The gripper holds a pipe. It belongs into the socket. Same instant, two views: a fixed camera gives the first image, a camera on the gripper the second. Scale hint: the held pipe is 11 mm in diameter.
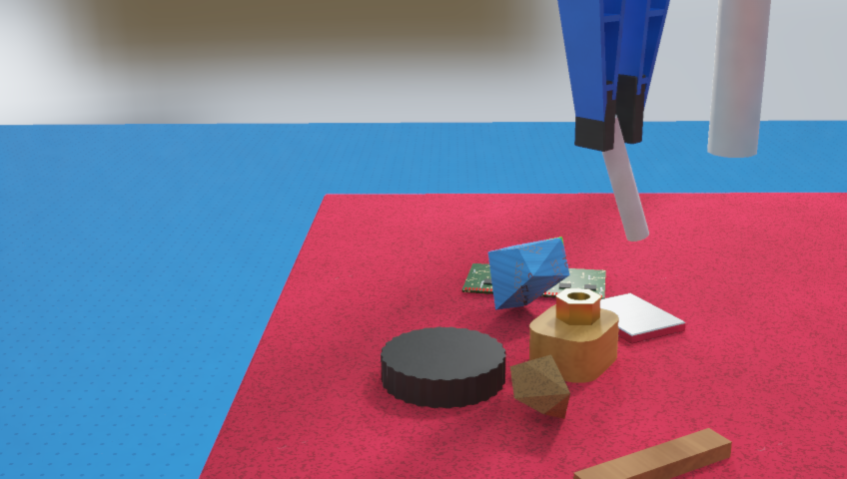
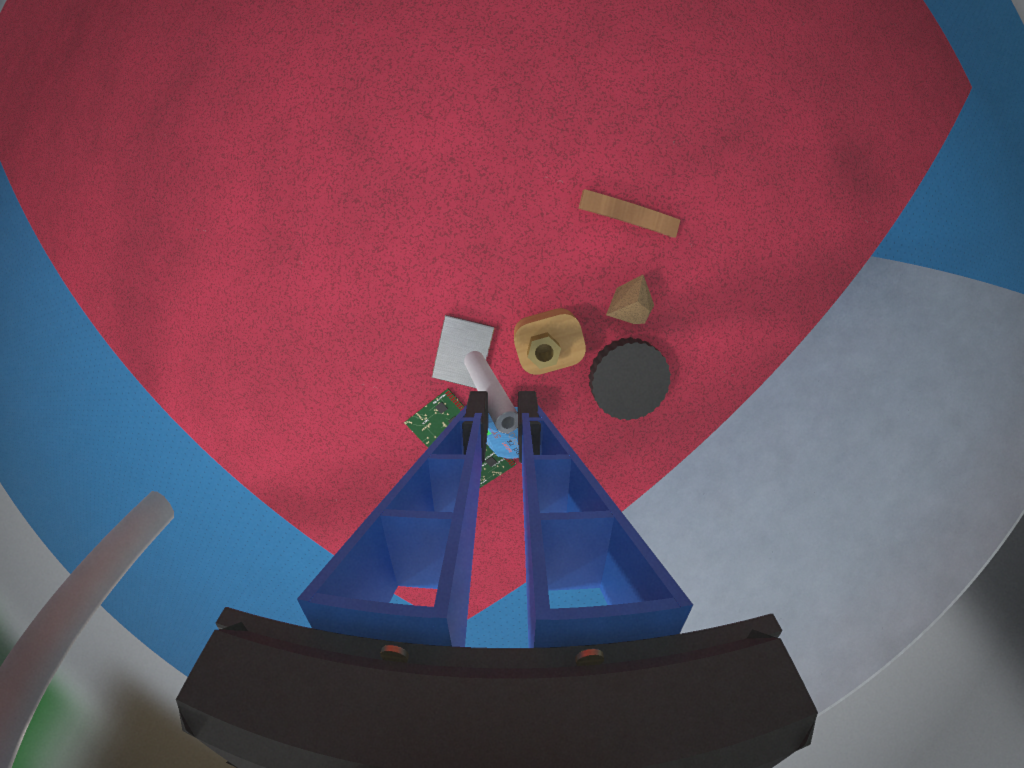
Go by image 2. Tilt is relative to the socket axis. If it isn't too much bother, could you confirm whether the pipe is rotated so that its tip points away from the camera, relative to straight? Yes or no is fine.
No

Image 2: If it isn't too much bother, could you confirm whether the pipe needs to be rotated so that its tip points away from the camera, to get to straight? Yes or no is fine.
Yes

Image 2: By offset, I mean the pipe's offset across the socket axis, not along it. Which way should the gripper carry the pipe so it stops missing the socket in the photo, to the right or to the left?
It should carry it to the right.

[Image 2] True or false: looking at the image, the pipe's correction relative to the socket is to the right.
True

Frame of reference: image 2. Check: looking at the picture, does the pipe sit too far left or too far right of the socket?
Too far left

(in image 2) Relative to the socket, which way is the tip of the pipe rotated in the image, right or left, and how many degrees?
Left, 18 degrees

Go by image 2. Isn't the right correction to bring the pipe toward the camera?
No
